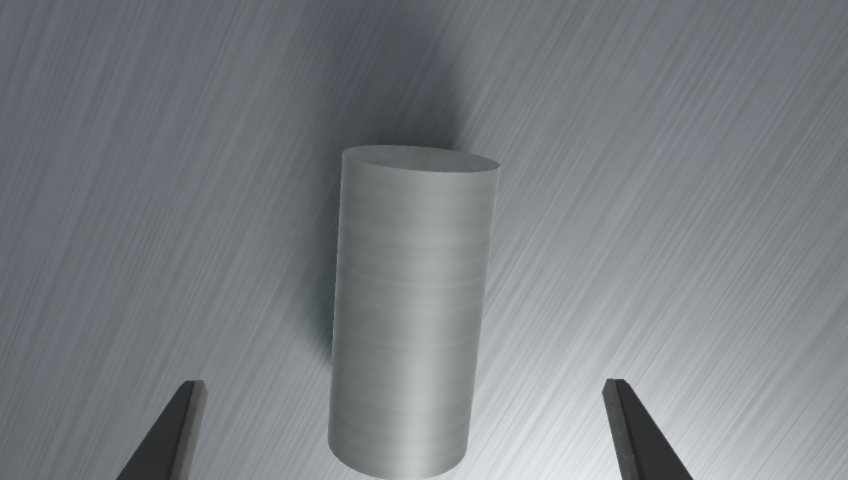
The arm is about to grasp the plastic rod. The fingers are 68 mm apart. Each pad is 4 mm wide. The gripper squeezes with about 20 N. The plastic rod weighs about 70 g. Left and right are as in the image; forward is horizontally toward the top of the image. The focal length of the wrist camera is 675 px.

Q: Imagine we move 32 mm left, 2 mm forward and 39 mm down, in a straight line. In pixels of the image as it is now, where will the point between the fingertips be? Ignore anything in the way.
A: (263, 296)

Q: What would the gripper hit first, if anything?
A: The plastic rod
